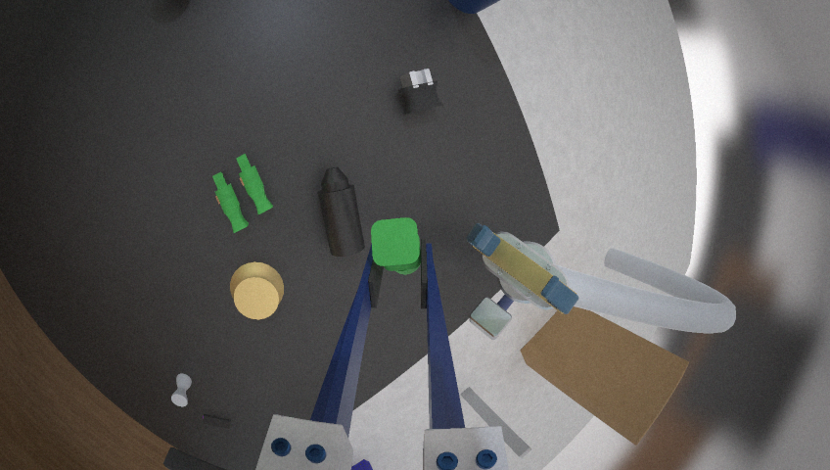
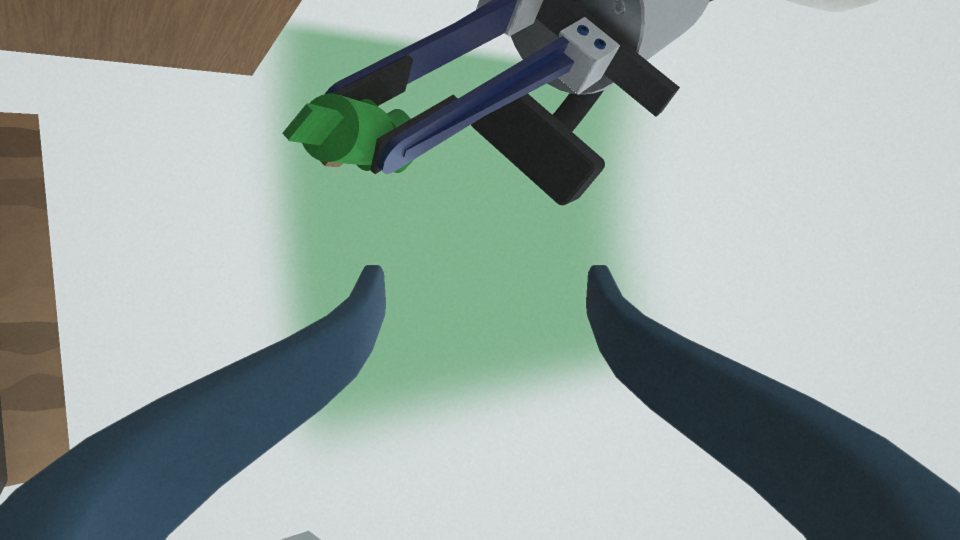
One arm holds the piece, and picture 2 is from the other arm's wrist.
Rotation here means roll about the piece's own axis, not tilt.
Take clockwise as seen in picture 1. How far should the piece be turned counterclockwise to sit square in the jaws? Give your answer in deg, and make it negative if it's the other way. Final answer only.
-5.6
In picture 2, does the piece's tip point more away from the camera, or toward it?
Toward
